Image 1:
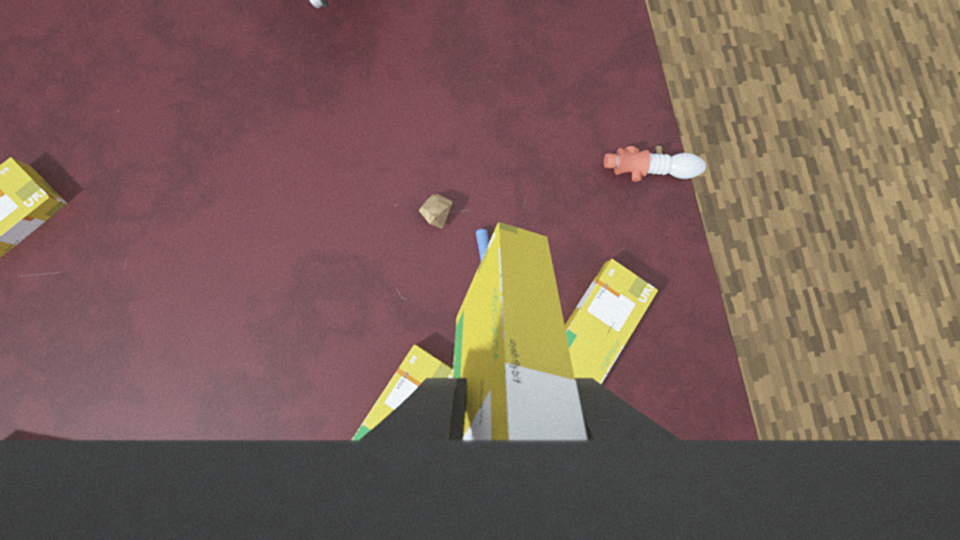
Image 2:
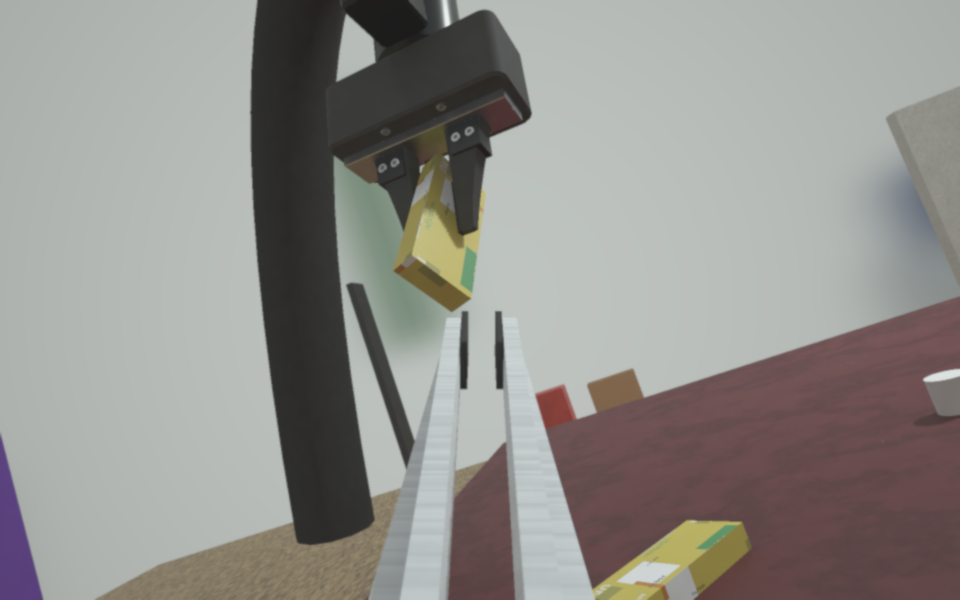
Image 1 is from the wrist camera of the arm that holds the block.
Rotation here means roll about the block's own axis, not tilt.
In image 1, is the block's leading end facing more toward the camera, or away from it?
Away
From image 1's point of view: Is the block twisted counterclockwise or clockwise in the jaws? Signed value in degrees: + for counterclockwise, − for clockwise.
-20
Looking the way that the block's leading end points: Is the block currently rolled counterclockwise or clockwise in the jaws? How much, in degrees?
Clockwise, 20°
